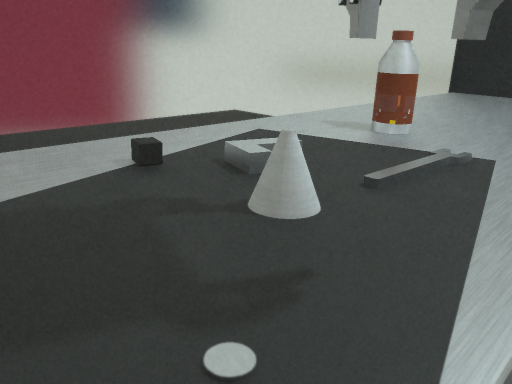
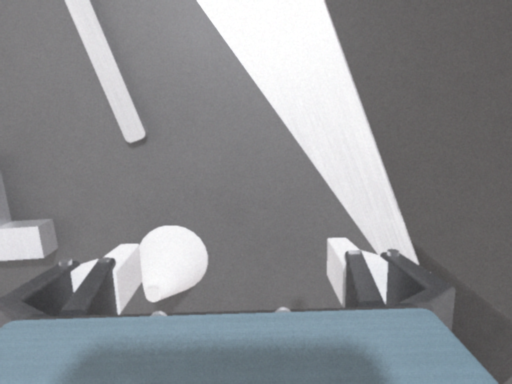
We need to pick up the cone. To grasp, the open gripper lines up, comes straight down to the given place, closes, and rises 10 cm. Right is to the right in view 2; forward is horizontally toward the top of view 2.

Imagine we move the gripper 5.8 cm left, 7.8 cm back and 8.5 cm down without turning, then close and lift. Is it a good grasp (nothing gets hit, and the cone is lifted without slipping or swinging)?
No

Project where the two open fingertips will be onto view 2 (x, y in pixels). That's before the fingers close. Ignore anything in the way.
(103, 316) and (220, 312)
